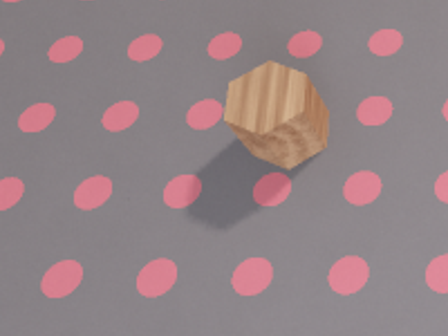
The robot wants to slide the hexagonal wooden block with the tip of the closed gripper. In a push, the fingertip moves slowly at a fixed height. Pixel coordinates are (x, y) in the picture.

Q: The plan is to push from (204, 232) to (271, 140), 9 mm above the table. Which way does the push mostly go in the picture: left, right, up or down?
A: up

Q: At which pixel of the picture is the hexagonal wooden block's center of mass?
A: (279, 115)

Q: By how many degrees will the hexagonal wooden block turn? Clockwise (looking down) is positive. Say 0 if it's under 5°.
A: 0
